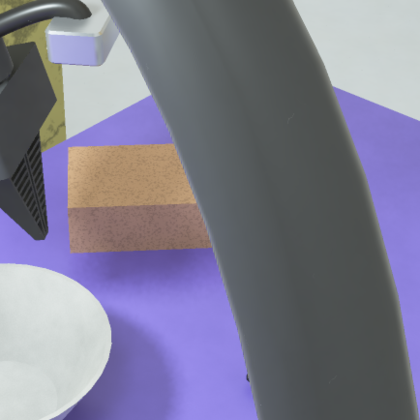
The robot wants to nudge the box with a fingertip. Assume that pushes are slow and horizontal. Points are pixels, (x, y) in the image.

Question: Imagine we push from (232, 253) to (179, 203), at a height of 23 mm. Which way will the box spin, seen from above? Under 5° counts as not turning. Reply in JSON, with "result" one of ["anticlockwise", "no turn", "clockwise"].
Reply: {"result": "anticlockwise"}
